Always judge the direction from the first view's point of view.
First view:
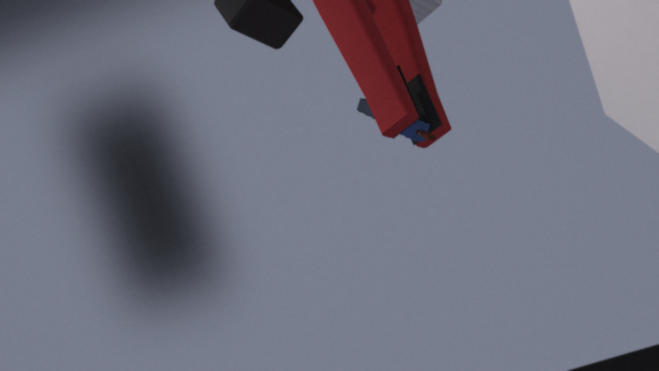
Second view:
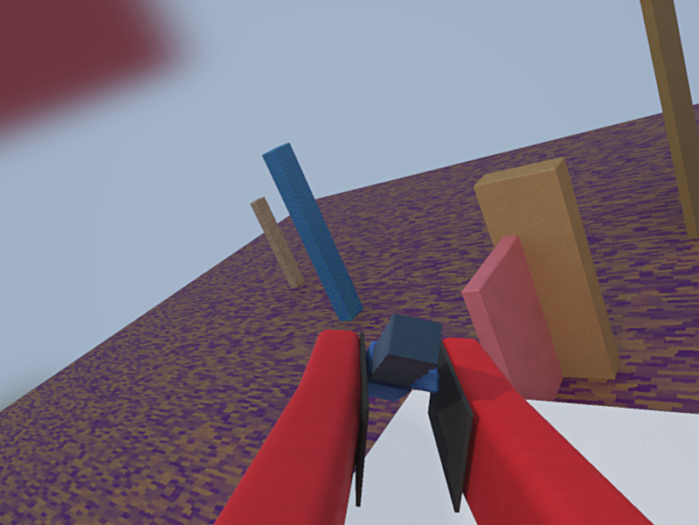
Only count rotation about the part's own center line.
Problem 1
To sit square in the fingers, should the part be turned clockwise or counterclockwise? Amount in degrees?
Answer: clockwise, 7.8°
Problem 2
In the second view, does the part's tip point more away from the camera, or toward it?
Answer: away
